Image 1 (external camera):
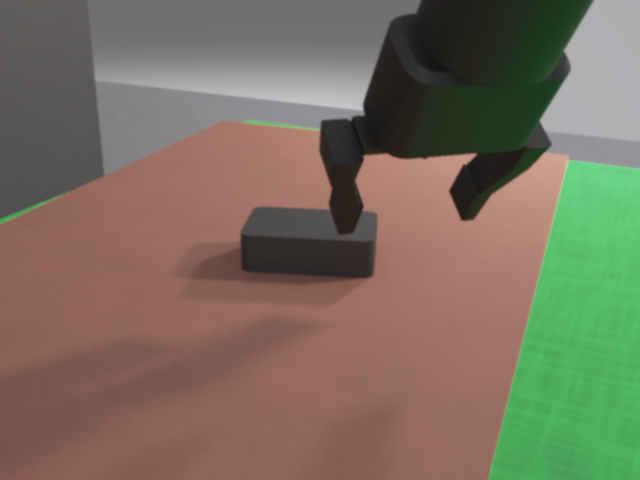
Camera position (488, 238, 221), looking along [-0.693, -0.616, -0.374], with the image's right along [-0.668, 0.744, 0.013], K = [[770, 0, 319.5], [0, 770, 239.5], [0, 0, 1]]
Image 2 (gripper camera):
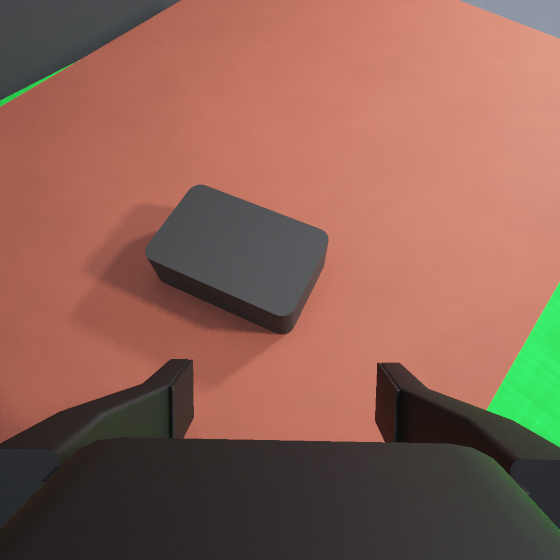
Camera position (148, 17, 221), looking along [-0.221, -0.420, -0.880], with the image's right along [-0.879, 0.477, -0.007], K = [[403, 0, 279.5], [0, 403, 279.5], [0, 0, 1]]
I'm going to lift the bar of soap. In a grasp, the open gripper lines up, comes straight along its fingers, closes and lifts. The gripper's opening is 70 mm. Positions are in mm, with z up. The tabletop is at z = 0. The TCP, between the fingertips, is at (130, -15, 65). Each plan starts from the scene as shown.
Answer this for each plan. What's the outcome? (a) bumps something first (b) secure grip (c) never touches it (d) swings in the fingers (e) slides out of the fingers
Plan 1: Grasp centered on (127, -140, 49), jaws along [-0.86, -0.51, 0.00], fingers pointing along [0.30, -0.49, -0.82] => c
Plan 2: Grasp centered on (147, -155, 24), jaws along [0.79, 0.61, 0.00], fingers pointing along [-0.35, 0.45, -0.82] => c
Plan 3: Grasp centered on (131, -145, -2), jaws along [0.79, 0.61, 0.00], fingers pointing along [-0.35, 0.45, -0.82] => a
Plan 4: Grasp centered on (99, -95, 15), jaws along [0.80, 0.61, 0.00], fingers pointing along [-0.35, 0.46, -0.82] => b
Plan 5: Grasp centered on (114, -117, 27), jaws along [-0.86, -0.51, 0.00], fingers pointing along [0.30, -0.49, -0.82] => b
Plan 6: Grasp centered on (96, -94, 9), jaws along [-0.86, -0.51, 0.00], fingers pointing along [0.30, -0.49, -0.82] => b
